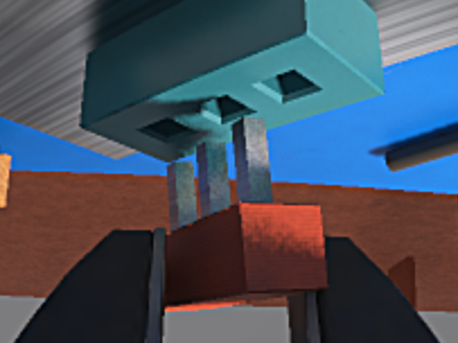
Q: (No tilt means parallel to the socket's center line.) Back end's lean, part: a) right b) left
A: a
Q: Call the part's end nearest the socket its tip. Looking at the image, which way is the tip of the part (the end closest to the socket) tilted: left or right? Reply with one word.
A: left
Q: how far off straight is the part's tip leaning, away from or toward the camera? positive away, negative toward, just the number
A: -7°
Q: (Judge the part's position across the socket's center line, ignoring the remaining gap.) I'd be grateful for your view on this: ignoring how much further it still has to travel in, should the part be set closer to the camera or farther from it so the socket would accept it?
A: closer
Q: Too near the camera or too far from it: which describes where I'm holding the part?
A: Too far from it.
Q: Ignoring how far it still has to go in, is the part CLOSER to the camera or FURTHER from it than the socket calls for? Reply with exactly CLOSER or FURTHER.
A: FURTHER
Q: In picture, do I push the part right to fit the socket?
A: Yes
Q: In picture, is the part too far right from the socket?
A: No
